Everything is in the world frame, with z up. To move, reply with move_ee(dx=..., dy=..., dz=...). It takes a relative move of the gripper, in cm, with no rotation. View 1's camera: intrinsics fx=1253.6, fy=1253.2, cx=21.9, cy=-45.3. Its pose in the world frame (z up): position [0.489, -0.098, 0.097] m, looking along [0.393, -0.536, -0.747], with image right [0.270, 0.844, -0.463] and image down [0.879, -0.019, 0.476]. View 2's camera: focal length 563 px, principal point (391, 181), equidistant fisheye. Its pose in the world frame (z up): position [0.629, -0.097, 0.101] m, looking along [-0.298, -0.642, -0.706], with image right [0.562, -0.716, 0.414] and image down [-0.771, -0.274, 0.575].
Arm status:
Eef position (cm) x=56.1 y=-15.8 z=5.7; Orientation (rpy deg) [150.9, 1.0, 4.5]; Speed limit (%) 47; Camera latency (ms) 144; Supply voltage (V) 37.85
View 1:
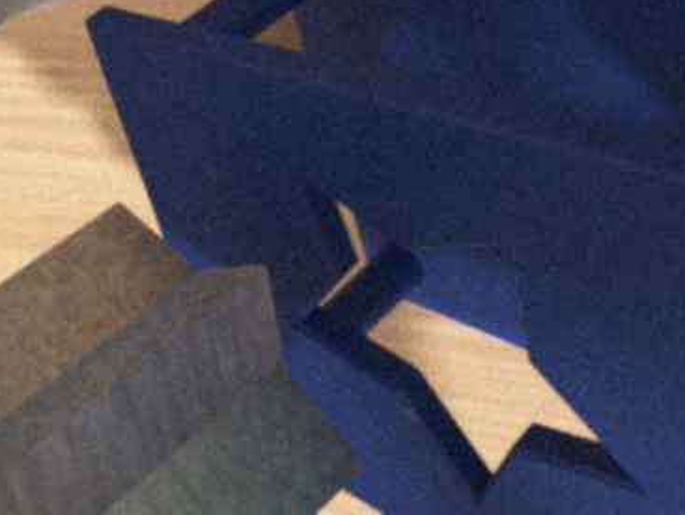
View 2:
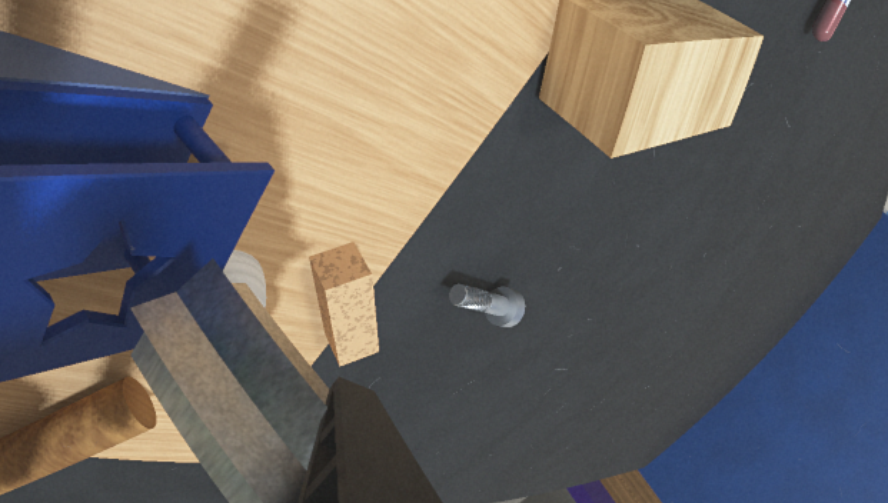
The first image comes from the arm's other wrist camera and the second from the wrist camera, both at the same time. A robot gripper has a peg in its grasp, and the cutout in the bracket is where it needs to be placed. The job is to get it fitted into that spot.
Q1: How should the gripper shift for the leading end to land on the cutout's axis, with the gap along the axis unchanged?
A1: move_ee(dx=-0.1, dy=1.3, dz=0.6)
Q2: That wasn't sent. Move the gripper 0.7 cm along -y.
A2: move_ee(dx=0.0, dy=-0.7, dz=0.0)
